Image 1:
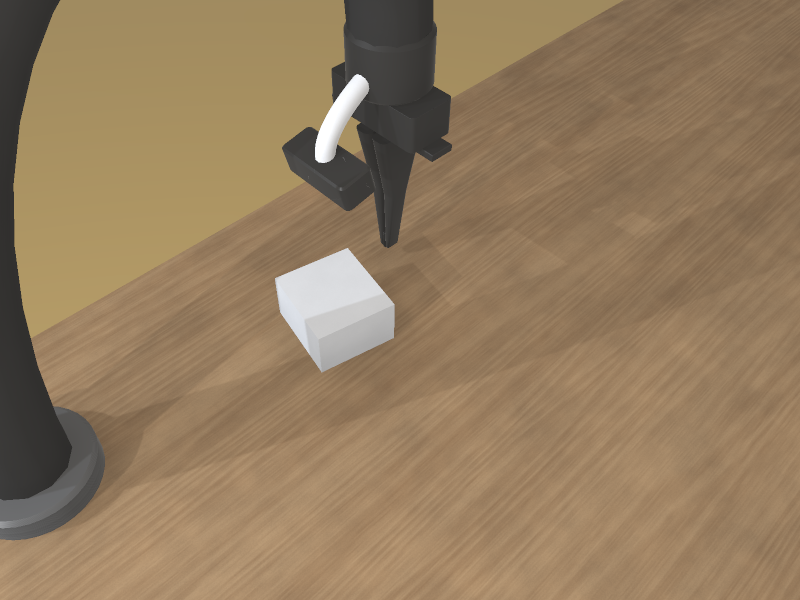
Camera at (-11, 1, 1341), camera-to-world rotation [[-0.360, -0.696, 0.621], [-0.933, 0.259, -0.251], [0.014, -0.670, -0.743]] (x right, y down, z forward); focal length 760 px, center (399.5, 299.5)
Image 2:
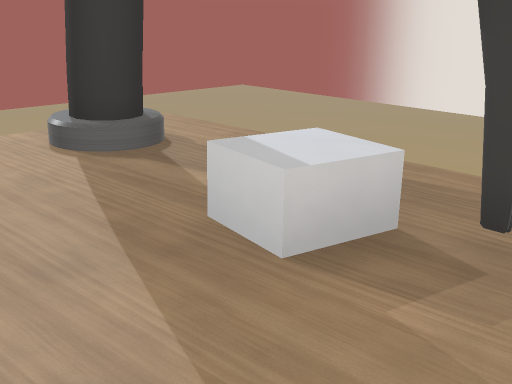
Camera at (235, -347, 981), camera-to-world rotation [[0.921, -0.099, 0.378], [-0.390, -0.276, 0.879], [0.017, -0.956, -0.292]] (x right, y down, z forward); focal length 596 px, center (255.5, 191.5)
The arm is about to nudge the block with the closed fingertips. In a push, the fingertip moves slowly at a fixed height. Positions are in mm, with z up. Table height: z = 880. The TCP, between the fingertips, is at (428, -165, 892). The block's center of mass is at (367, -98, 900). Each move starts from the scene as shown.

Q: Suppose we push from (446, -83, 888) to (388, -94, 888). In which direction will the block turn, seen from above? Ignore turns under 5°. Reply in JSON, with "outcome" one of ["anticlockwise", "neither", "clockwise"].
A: {"outcome": "neither"}

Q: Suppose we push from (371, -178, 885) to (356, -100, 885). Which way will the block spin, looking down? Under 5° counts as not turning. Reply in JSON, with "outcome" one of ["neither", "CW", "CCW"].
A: {"outcome": "CW"}

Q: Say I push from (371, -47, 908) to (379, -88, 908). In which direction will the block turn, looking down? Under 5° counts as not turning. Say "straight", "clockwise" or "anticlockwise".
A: clockwise
